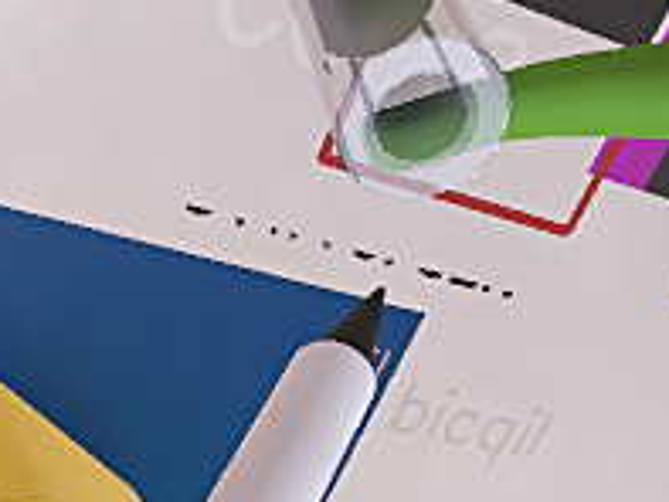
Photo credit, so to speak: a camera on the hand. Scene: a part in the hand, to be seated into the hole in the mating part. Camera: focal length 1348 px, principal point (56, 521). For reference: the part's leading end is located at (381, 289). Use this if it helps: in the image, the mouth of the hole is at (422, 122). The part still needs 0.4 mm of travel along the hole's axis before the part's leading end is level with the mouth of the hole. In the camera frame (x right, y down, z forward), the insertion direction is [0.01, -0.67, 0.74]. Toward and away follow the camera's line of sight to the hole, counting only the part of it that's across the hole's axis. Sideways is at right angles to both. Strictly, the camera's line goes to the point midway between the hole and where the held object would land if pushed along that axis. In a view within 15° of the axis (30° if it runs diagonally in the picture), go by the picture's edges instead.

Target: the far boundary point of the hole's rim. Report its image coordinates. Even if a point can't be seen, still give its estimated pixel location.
(435, 160)
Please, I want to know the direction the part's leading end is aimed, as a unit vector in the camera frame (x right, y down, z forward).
[0.44, -0.61, 0.66]
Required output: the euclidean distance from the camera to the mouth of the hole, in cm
17.8 cm
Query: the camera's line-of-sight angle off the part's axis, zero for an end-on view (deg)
33°
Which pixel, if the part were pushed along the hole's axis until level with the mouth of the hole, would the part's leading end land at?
(381, 287)
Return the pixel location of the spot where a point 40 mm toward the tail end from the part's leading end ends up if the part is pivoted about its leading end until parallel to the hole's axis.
(443, 483)
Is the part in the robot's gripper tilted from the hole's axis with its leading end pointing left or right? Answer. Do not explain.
right
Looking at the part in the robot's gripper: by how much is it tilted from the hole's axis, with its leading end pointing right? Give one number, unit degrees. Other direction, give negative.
23
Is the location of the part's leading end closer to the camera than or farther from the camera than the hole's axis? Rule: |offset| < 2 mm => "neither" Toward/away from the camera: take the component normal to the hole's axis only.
farther
